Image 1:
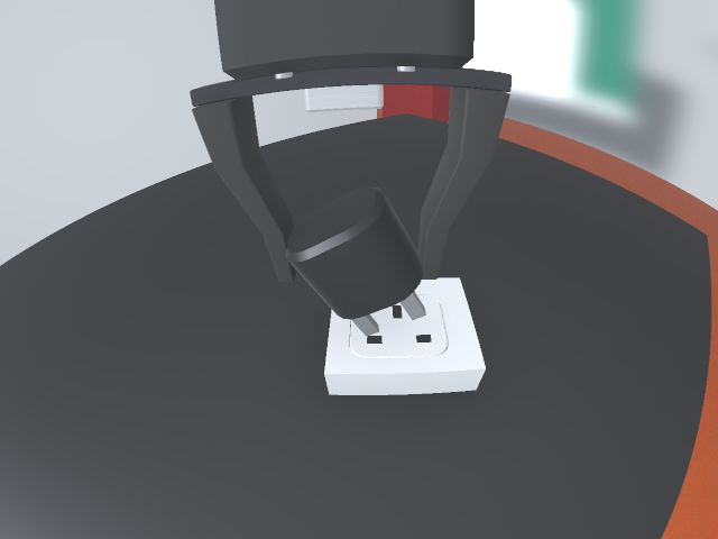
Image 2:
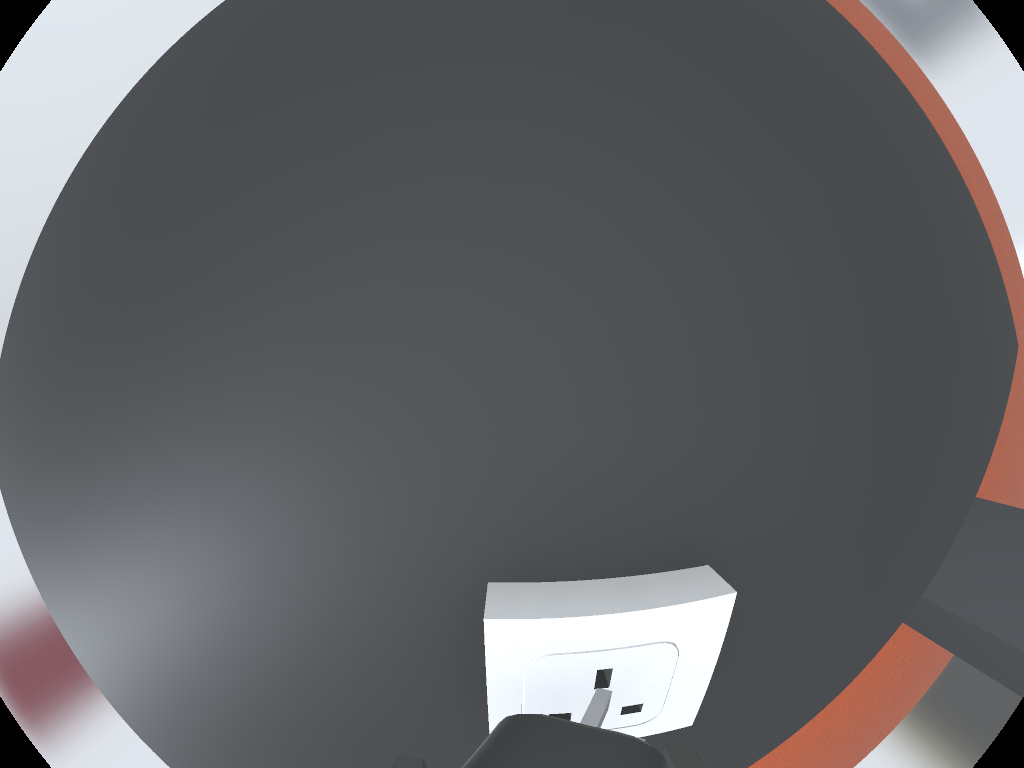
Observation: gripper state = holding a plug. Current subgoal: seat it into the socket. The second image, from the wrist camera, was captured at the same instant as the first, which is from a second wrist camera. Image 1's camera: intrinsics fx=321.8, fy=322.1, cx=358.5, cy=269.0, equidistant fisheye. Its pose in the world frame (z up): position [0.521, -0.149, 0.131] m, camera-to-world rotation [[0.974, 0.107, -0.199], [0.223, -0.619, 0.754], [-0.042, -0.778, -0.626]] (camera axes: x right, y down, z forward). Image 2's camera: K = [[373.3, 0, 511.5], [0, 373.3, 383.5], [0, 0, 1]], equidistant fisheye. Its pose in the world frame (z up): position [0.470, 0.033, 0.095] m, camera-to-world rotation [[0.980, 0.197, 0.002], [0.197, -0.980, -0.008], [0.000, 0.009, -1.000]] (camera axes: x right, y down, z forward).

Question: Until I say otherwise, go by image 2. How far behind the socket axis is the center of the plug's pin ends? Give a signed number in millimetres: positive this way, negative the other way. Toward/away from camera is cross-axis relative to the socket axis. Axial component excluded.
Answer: -2
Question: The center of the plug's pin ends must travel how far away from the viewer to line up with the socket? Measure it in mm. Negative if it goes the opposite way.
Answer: 2
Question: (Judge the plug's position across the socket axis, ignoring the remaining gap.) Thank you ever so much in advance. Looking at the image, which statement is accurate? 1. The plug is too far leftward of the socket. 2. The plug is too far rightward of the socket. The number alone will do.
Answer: 1
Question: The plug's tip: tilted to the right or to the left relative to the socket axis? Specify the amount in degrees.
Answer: Right, 27 deg
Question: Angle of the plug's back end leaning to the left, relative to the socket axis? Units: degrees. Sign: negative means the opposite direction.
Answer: 27
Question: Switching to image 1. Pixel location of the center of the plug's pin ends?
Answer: (394, 307)
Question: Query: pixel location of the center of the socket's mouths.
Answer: (398, 323)
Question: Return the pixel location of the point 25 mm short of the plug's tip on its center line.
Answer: (367, 270)
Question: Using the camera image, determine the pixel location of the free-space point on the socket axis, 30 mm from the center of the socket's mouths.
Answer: (401, 273)
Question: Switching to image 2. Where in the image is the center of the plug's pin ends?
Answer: (599, 714)
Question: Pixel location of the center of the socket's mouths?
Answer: (600, 695)
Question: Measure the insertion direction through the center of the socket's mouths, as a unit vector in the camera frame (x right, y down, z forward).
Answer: [0.00, -0.01, 1.00]
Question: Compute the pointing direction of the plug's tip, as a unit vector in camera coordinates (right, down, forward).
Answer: [0.46, -0.03, 0.89]
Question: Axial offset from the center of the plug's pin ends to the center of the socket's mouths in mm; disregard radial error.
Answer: 9 mm
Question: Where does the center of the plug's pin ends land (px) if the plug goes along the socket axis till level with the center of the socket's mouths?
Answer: (594, 692)
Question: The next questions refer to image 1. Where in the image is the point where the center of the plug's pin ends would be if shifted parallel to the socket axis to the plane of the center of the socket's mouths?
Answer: (393, 320)
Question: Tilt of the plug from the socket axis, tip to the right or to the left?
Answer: Right
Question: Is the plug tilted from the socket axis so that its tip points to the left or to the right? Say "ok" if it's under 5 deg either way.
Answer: Right
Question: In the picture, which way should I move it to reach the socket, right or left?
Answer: right
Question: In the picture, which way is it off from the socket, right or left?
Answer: left
